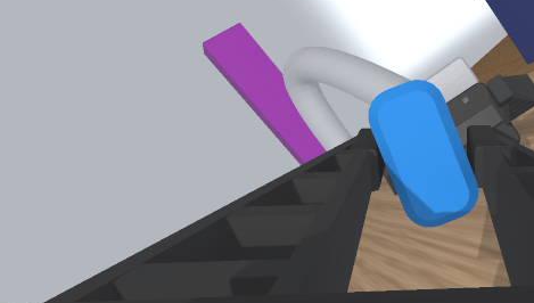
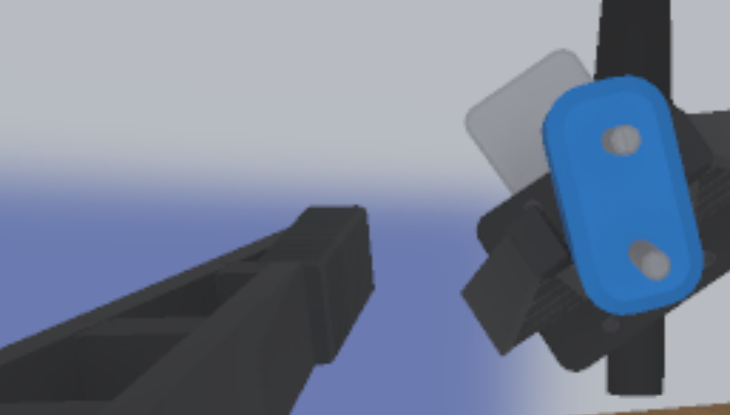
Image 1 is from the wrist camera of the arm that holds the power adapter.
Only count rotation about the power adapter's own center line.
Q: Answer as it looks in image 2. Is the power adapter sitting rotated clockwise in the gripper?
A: yes
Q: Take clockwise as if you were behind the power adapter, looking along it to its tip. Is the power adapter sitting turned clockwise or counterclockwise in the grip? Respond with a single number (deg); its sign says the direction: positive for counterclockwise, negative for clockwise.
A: 20
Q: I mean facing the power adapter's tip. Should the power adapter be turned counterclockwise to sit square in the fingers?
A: yes
